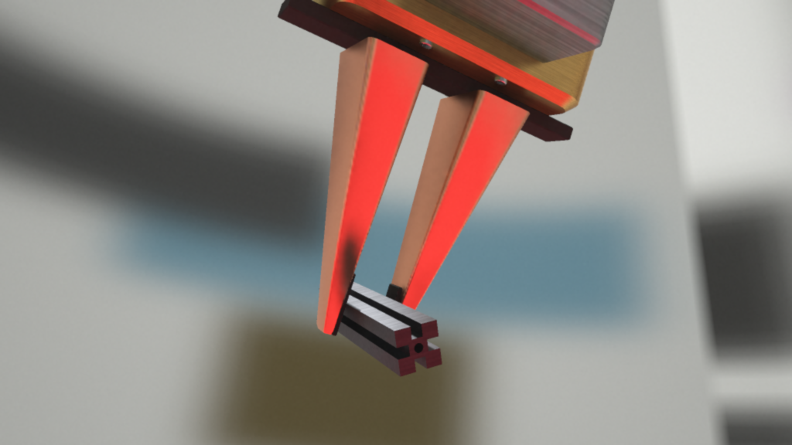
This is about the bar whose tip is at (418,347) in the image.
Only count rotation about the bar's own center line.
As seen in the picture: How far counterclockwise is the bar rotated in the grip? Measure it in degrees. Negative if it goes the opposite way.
27
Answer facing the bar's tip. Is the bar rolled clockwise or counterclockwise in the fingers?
Counterclockwise
